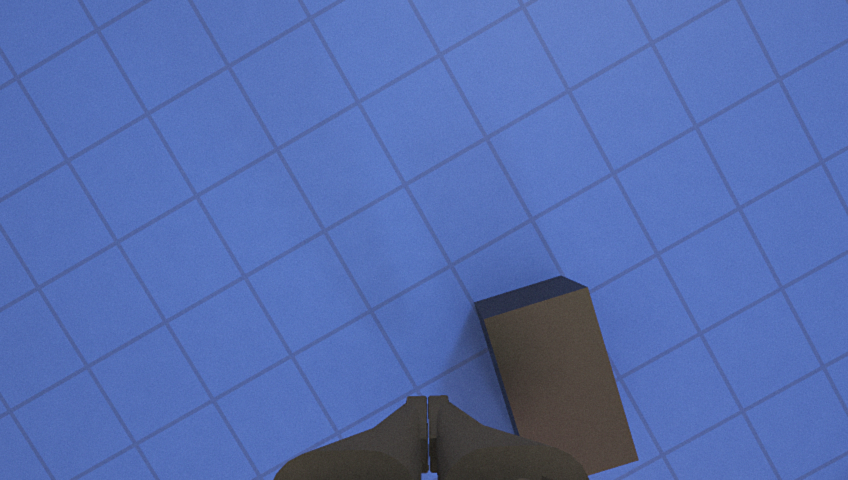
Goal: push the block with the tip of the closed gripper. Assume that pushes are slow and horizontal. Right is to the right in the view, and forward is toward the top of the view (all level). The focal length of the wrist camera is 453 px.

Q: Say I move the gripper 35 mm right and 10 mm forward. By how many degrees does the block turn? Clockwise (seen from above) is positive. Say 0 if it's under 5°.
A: 0

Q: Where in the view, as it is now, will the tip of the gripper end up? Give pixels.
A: (534, 381)

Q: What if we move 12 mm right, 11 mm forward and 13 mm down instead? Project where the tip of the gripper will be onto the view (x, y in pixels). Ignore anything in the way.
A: (460, 364)

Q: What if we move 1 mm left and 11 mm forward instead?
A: (426, 376)

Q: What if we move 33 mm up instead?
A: (429, 465)
